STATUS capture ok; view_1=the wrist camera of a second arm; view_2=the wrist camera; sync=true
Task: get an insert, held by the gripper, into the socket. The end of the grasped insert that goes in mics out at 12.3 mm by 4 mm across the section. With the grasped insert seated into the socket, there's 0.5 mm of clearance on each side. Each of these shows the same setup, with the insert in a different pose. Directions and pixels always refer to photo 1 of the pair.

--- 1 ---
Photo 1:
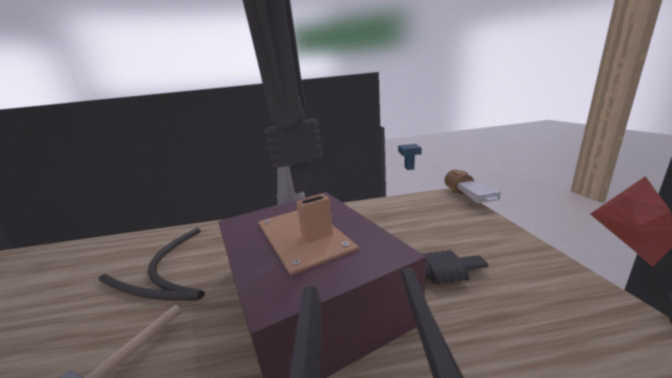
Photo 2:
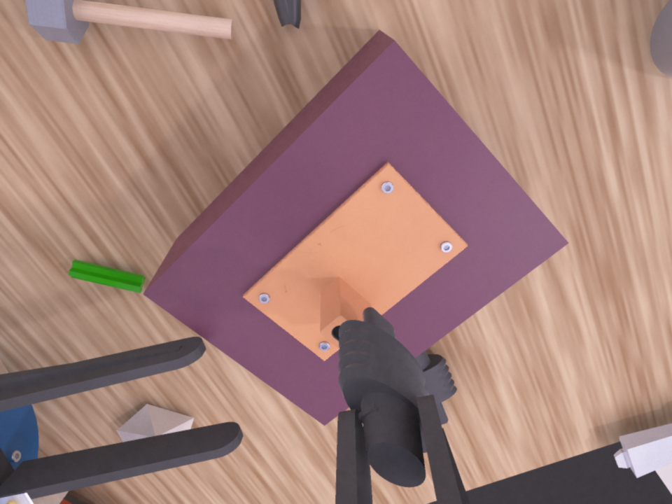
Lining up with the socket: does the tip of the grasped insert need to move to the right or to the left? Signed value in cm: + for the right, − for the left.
0.45

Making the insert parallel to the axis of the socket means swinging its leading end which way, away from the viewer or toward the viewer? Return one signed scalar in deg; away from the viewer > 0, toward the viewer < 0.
-0.5

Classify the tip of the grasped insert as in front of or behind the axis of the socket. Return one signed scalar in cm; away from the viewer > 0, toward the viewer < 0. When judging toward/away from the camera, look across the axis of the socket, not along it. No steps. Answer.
1.17
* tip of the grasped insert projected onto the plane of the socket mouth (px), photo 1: x=304, y=193
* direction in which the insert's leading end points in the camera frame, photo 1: [0.14, 0.92, 0.37]

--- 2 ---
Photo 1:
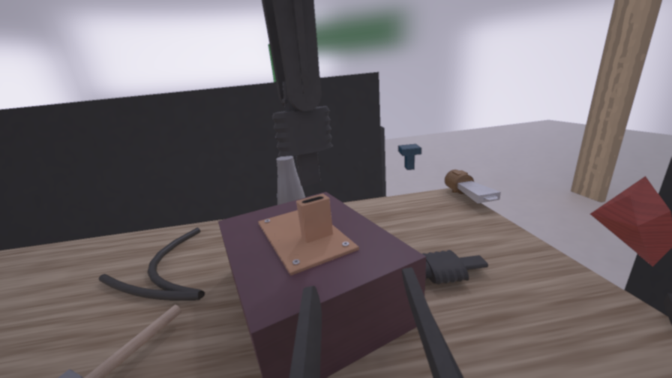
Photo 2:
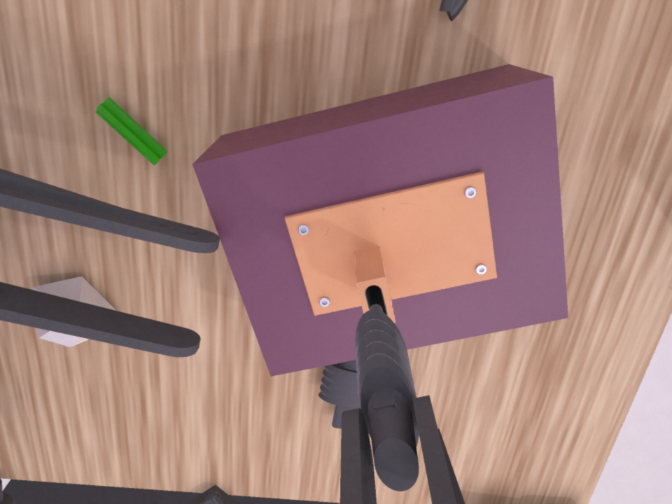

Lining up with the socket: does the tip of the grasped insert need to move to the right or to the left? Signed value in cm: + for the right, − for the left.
0.00

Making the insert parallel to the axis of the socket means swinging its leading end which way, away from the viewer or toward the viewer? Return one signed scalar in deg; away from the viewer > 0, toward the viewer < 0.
0.0

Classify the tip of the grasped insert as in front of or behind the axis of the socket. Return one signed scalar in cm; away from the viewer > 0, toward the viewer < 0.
0.00
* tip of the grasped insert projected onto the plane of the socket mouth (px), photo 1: x=312, y=199
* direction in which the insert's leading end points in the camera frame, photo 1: [0.09, 0.93, 0.36]

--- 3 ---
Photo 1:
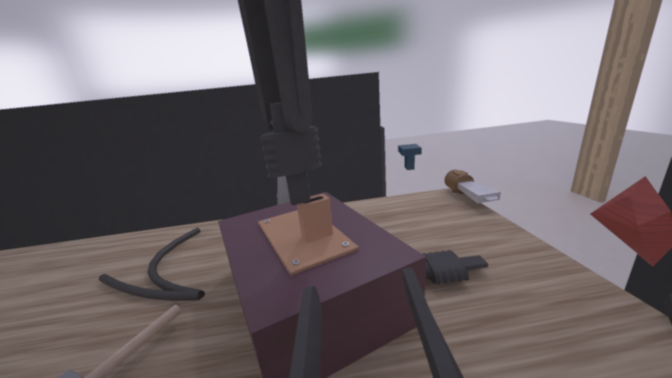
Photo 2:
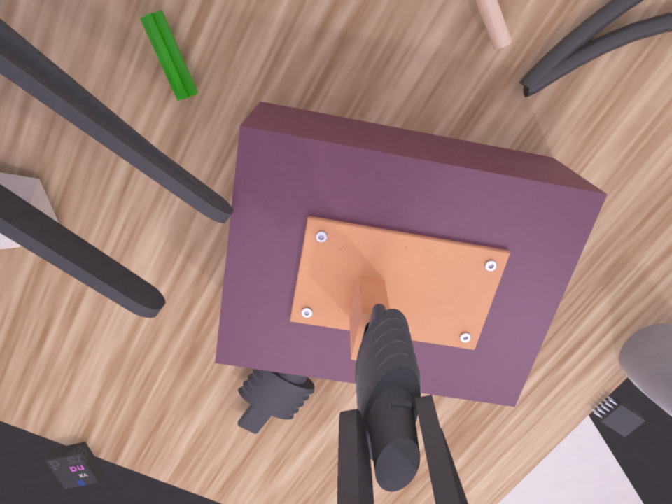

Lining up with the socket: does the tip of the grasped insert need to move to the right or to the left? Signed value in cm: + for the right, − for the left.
0.71

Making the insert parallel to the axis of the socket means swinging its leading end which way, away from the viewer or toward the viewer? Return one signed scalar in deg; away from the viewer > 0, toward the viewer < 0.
0.2

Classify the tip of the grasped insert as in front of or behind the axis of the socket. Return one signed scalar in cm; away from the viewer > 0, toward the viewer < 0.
-0.25
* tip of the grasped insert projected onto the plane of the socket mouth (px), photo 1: x=300, y=203
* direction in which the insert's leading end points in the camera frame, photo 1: [0.10, 0.93, 0.36]

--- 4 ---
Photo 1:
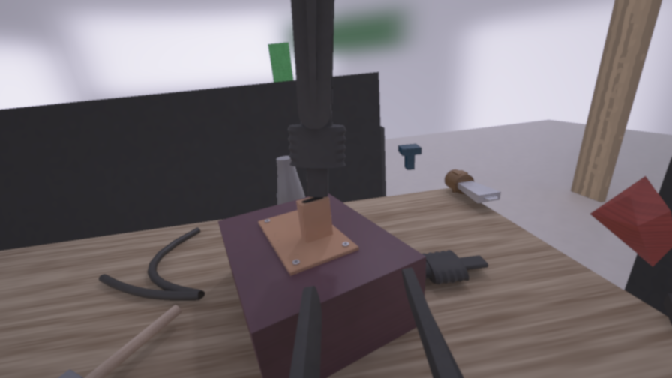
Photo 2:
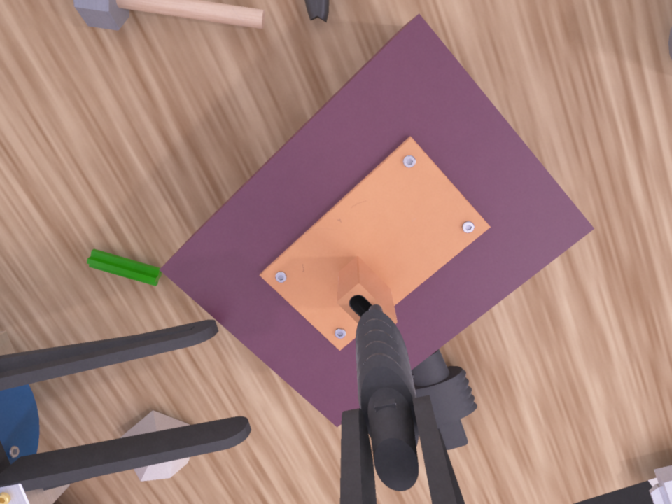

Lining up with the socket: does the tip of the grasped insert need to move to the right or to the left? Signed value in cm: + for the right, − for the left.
-0.34

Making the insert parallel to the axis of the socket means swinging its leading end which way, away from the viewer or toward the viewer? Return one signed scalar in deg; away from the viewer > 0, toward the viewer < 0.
-1.2

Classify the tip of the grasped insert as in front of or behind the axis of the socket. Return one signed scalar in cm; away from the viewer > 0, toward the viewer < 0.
0.23
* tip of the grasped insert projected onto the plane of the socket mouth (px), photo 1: x=318, y=197
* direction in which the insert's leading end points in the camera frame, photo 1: [0.00, 0.93, 0.38]

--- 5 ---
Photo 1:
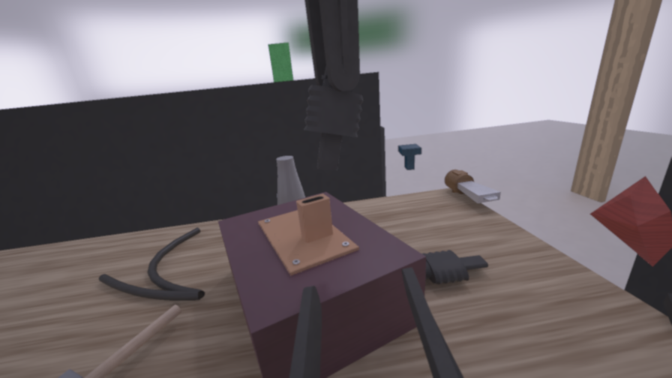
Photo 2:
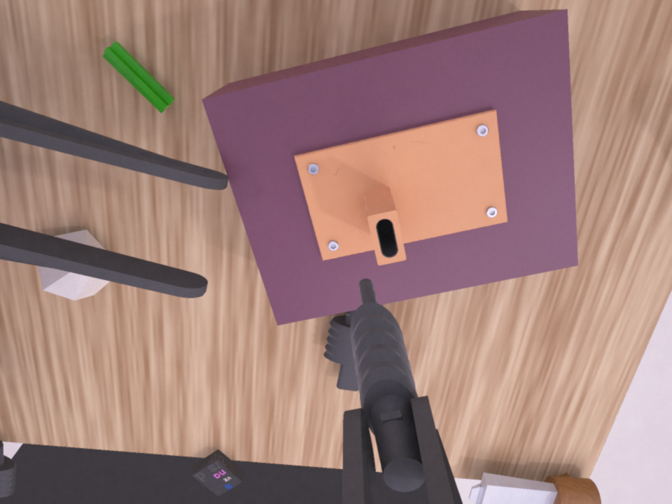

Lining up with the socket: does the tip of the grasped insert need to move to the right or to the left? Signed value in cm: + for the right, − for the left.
-1.01

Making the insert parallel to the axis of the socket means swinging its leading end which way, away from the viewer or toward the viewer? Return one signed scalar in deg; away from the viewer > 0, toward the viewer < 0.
8.2

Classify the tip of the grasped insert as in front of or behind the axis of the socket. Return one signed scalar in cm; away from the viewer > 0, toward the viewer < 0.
-0.53
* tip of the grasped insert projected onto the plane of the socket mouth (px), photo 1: x=330, y=201
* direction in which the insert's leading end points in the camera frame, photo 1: [-0.13, 0.97, 0.21]
